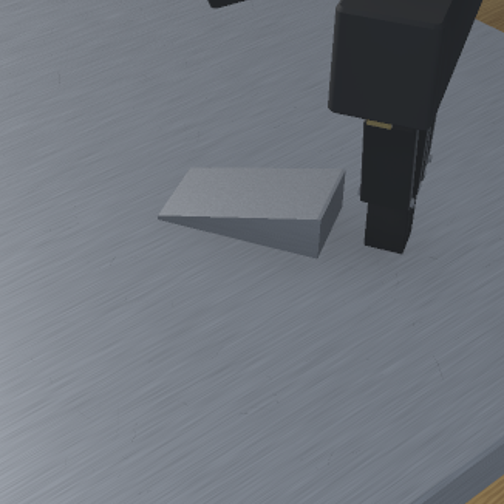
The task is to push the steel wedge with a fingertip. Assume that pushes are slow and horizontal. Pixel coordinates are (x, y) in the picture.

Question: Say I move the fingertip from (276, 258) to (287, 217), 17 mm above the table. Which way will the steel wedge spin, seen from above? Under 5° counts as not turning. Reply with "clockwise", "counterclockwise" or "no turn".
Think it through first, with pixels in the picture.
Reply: In the picture, it goes mostly up.
The center of mass is at (272, 205). Projected to the push's height, it's at (272, 194).
The push's line passes right of the center of mass.
Pushing up, right of the center of mass, turns it counterclockwise.
Answer: counterclockwise
